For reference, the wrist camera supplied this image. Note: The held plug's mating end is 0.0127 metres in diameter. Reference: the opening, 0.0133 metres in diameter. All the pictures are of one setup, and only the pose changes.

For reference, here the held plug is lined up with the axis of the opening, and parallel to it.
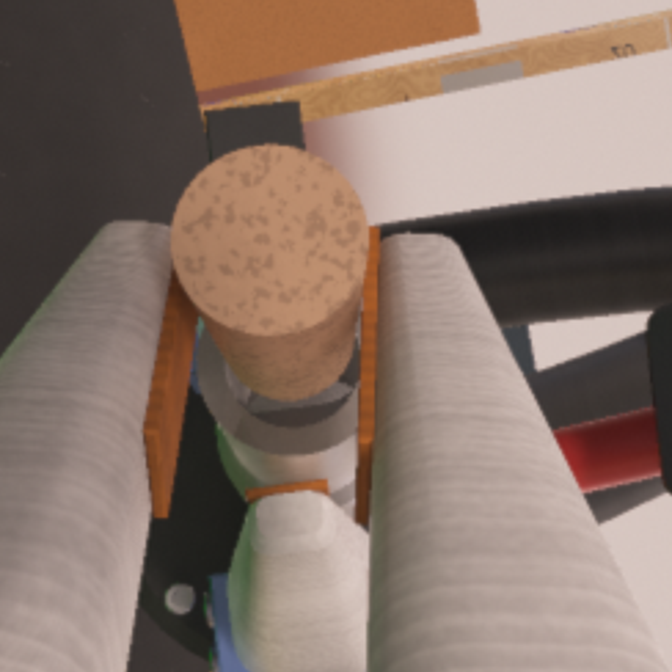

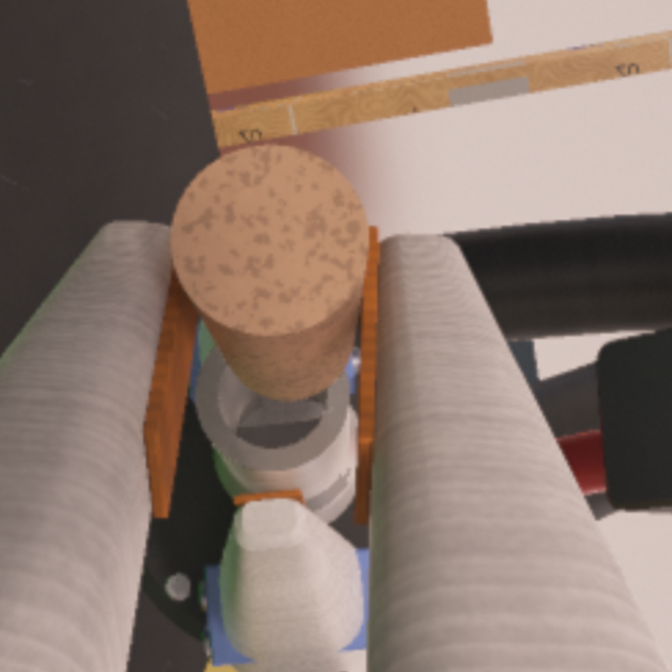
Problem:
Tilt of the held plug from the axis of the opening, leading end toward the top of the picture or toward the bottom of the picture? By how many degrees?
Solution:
0 degrees
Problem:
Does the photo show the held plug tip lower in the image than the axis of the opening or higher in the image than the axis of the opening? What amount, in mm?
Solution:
lower, 2.6 mm
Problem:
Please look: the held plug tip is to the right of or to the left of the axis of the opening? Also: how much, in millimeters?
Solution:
right, 3.7 mm
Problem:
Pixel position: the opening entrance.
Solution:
[272, 394]
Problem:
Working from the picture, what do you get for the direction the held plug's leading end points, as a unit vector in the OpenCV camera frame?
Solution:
[-0.05, 0.19, 0.98]

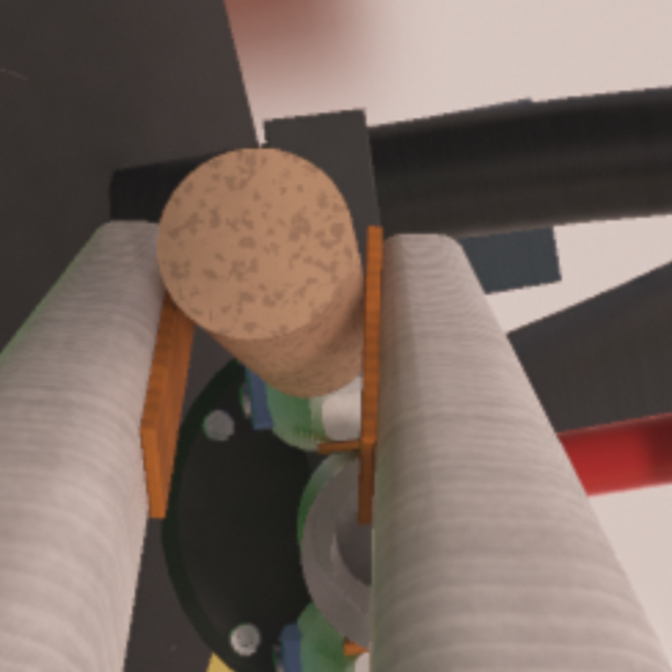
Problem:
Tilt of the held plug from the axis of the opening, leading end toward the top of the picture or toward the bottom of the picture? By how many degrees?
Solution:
down, 6 degrees
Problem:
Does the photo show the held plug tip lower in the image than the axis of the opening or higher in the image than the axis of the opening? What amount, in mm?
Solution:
higher, 19.6 mm
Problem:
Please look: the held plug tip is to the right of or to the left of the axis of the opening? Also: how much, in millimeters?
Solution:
left, 8.8 mm
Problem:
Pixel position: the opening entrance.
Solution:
[405, 551]
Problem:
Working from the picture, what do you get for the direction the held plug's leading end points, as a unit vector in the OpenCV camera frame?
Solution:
[0.05, 0.18, 0.98]

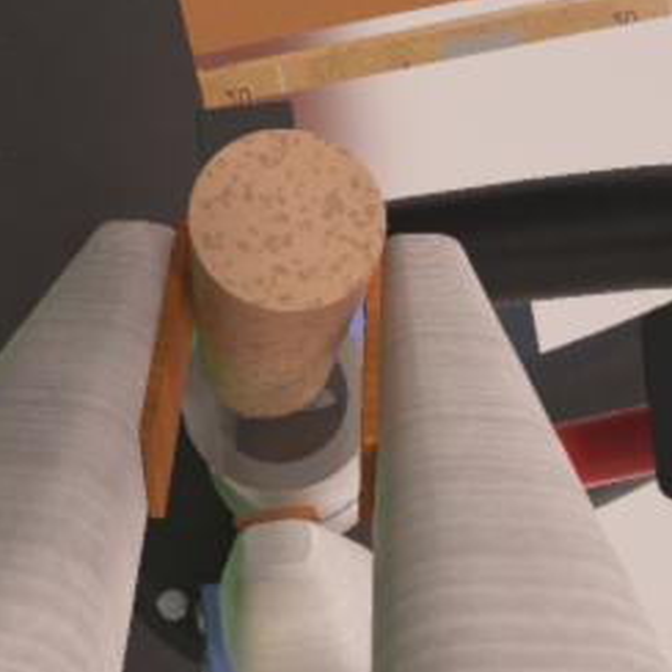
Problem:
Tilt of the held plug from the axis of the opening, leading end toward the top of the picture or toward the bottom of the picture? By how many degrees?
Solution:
down, 7 degrees
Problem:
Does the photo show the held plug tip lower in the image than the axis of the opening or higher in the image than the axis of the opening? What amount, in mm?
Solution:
higher, 2.1 mm
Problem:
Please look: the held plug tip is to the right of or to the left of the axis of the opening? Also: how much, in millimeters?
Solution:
left, 0.7 mm
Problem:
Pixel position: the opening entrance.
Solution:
[279, 395]
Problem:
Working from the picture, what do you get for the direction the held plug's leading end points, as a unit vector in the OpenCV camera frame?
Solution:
[-0.15, 0.29, 0.94]

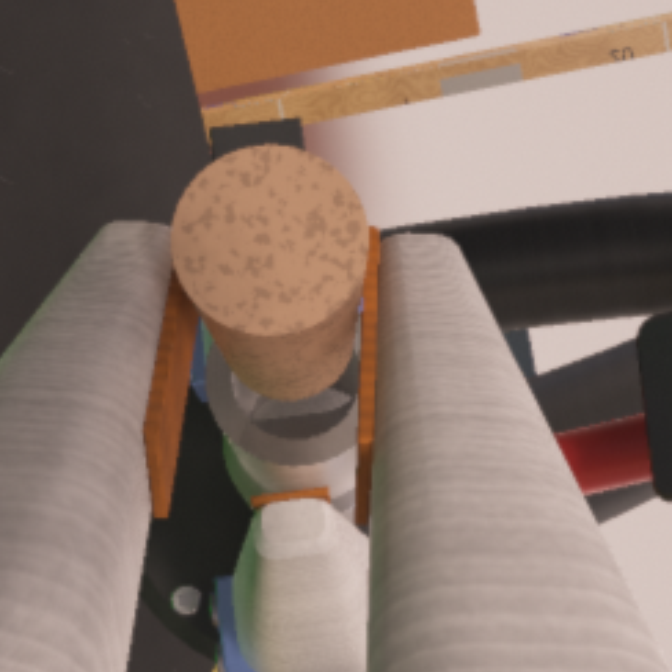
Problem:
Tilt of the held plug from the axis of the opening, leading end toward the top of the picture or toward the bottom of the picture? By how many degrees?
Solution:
0 degrees
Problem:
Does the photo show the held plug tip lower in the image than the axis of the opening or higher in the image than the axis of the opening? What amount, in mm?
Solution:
0.0 mm
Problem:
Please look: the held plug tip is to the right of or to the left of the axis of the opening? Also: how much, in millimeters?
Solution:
0.0 mm
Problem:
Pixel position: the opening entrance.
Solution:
[296, 375]
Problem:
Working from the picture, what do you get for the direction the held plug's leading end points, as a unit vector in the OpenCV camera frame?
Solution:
[-0.05, 0.19, 0.98]

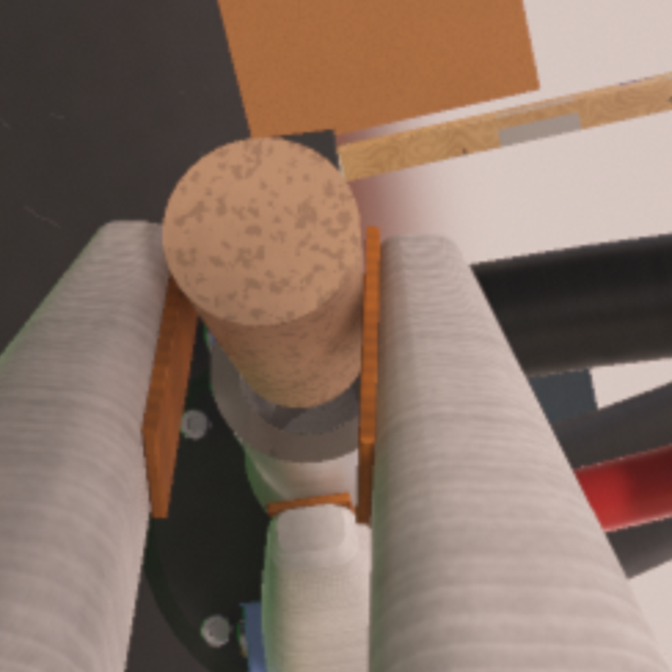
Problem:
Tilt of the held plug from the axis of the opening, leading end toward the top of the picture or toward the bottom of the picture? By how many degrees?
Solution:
0 degrees
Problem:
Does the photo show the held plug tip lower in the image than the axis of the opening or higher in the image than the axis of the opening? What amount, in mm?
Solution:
lower, 0.1 mm
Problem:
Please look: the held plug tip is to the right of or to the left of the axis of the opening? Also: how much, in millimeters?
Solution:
0.0 mm
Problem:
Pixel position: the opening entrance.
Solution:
[308, 366]
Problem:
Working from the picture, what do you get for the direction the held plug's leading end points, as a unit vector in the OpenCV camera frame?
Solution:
[0.01, 0.24, 0.97]

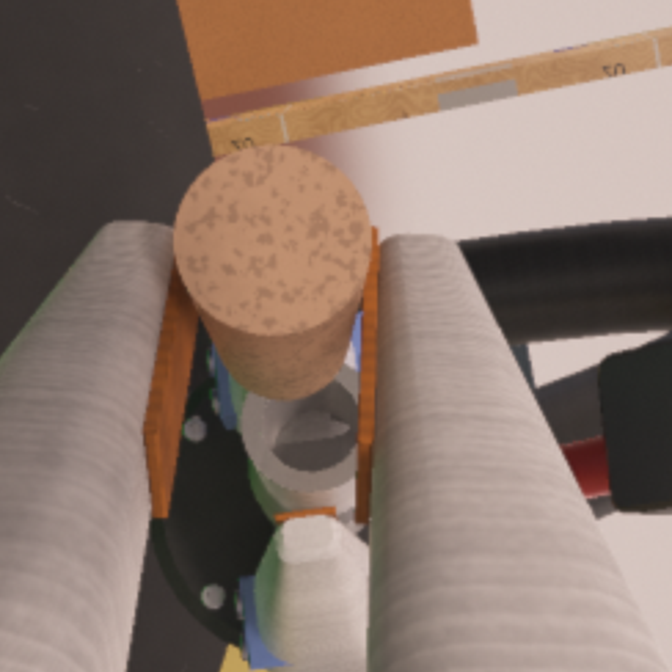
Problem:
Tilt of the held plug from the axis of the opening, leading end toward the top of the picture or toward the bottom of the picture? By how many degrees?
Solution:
0 degrees
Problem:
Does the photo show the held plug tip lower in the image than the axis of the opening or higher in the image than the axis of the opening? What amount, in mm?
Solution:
lower, 2.0 mm
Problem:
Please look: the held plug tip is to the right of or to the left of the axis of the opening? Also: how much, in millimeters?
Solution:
left, 0.9 mm
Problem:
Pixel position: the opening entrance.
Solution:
[311, 422]
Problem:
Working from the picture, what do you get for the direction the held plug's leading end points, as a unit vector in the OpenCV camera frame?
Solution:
[-0.07, 0.19, 0.98]

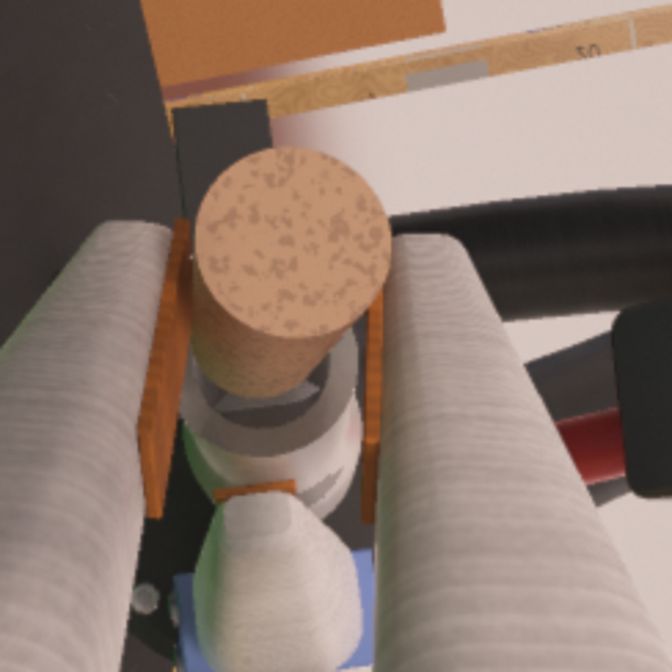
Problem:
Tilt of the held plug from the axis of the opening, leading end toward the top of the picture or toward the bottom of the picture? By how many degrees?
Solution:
0 degrees
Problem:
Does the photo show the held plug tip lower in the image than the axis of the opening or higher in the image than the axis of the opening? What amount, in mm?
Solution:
higher, 0.3 mm
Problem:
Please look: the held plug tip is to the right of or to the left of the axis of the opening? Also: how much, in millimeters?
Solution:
left, 0.1 mm
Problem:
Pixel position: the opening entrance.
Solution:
[262, 361]
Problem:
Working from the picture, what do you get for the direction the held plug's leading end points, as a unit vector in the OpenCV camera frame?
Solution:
[-0.19, 0.18, 0.96]
